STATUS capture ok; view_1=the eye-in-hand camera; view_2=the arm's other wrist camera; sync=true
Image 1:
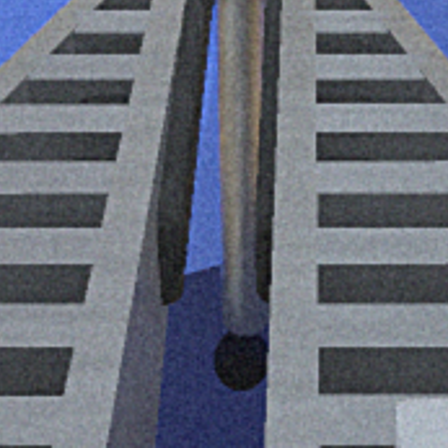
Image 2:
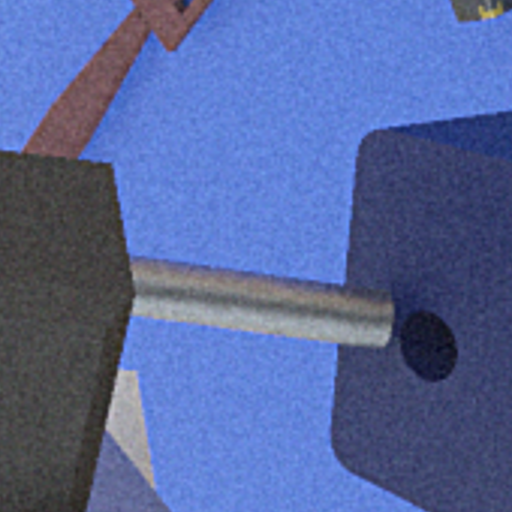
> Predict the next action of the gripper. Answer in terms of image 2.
Swing the held peg's tail end 21° down in the image and 26° toward the camera, pivoting on its leading end. Move the held peg 3 mm down in the image and 2 mm toward the camera. Then guide it straight in.
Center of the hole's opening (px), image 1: (241, 359)
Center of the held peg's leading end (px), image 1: (245, 315)
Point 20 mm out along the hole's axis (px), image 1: (242, 330)
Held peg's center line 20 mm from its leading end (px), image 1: (244, 150)
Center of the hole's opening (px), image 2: (427, 346)
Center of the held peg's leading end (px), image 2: (382, 319)
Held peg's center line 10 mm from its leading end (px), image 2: (251, 301)
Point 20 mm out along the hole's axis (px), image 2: (227, 399)
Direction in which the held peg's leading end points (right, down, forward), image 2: [0.99, 0.14, 0.06]
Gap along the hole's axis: 1 mm
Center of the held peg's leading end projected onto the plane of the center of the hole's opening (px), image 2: (394, 316)
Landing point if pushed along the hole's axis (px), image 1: (245, 317)

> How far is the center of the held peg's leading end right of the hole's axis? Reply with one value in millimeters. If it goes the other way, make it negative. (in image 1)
0

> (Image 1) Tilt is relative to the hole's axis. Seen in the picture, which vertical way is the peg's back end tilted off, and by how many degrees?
Up, 33°
